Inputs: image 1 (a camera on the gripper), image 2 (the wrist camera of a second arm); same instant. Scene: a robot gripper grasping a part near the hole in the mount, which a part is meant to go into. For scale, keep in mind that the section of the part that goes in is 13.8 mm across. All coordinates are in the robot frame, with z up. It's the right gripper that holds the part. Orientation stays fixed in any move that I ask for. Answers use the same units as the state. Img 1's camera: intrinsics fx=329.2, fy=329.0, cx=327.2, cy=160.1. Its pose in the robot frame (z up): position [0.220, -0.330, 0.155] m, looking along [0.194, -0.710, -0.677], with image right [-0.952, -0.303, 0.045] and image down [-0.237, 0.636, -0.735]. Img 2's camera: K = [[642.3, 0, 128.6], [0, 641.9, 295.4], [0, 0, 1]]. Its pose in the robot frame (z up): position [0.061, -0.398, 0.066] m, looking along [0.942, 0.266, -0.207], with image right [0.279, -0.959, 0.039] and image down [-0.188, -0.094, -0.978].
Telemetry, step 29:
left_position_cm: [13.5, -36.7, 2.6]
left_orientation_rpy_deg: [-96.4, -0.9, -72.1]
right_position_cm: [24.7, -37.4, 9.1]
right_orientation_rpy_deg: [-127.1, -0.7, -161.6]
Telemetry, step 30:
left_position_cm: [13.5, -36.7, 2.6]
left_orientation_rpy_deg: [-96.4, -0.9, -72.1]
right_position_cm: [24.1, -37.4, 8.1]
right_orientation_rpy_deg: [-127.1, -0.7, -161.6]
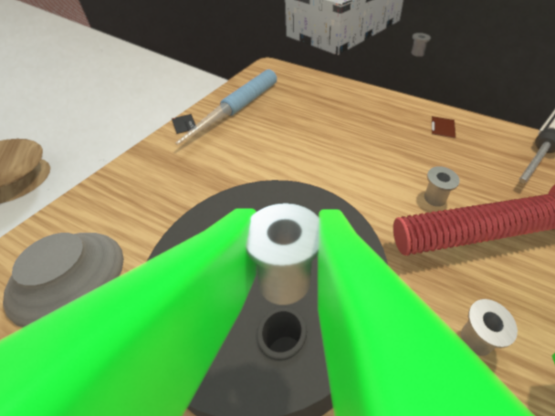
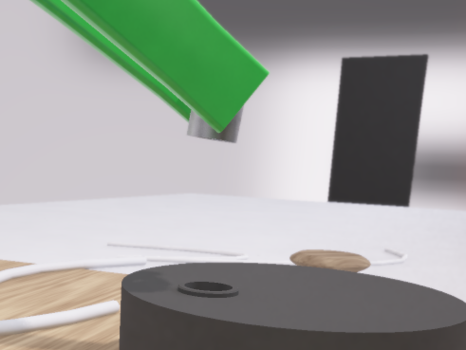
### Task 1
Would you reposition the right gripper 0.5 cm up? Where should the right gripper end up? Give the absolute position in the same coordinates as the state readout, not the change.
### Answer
[24.1, -37.4, 8.6]
